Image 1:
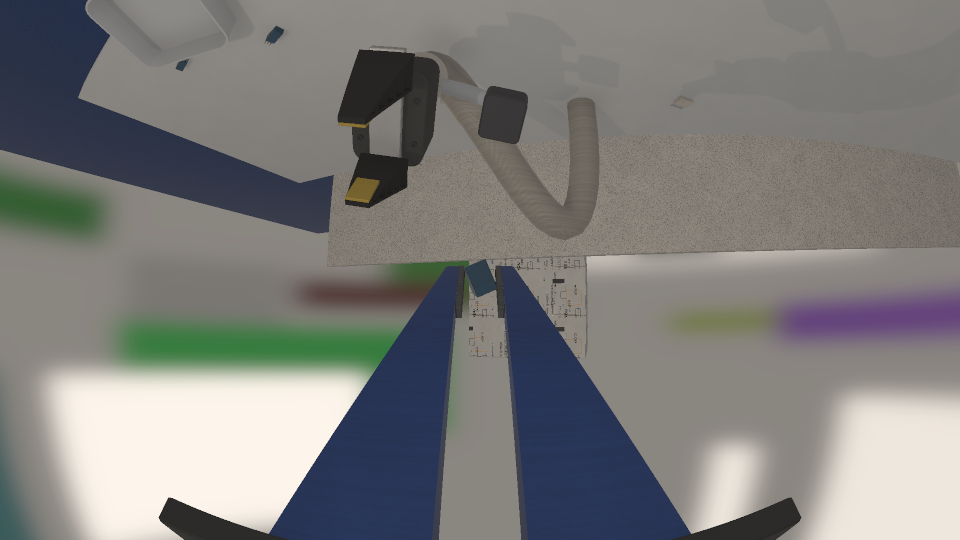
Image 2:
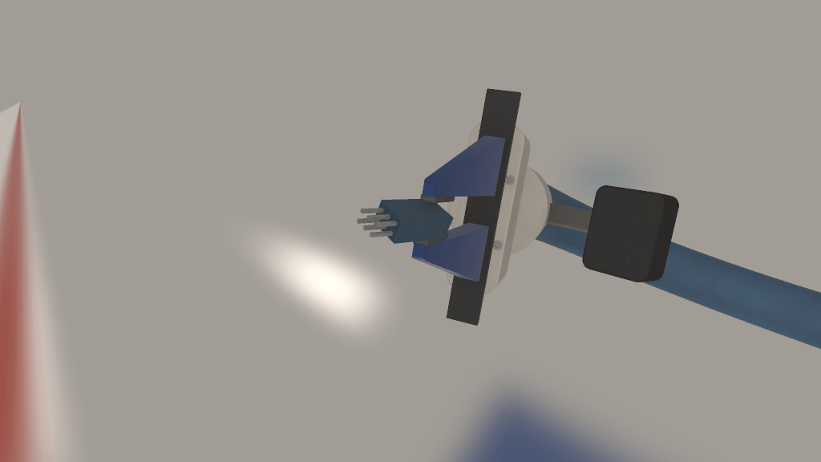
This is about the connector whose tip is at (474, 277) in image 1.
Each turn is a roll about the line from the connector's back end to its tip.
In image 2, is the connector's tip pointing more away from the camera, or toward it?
Toward
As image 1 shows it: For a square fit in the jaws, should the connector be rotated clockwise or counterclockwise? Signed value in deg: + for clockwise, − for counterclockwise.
23
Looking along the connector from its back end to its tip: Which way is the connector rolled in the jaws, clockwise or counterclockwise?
Counterclockwise
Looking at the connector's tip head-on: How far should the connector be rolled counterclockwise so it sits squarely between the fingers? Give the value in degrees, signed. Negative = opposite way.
23
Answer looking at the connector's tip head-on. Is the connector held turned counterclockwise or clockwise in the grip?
Clockwise
